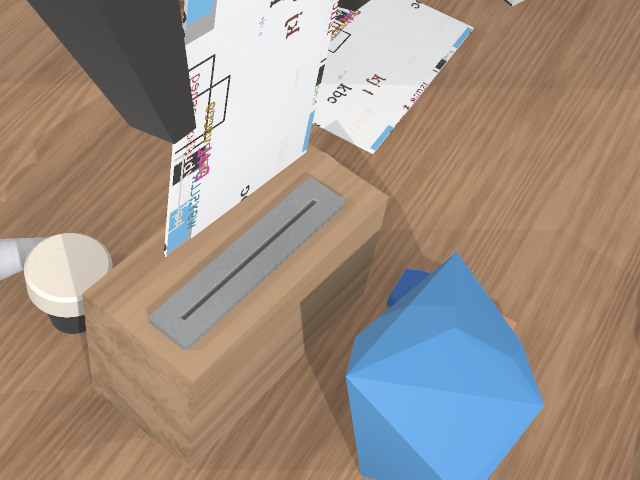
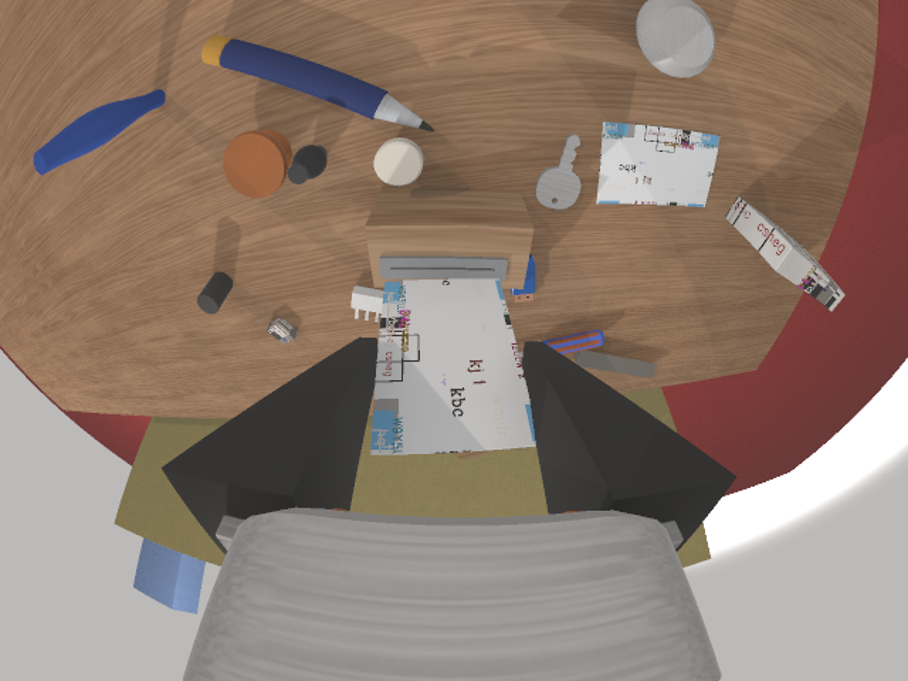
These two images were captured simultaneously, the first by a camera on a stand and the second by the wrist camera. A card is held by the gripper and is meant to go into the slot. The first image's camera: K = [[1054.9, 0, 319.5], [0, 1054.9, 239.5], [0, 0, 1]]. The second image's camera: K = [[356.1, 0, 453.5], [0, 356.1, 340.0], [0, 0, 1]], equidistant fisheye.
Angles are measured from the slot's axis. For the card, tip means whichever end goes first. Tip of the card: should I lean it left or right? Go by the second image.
Right.
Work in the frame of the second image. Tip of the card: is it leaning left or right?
Left.
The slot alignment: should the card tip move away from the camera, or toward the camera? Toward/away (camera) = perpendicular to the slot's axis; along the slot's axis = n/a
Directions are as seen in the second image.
Away
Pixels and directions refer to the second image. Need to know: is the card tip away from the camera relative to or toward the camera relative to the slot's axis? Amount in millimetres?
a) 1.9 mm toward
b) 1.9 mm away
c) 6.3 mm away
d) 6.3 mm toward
d
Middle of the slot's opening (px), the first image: (252, 255)
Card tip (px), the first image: (238, 201)
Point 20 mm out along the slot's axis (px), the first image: (257, 208)
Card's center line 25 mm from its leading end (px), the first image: (249, 130)
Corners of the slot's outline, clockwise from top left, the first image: (183, 314), (311, 200), (314, 203), (187, 317)
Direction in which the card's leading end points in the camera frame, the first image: [-0.16, 0.65, 0.74]
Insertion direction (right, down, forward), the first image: [-0.11, 0.61, 0.78]
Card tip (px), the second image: (442, 279)
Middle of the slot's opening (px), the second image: (442, 268)
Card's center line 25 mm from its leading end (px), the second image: (445, 316)
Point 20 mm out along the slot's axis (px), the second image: (441, 293)
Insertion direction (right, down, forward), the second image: [0.00, -0.74, 0.68]
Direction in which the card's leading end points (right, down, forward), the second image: [-0.07, -0.74, 0.67]
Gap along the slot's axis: 17.5 mm
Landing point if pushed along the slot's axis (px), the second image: (443, 258)
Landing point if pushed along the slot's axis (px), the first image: (235, 242)
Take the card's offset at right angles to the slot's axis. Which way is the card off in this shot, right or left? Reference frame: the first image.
It's off to the left.
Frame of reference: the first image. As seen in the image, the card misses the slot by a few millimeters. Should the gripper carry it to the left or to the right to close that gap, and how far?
To the right, 4.9 mm
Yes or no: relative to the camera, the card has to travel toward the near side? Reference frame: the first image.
Yes
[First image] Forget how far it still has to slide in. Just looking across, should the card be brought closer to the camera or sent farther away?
closer
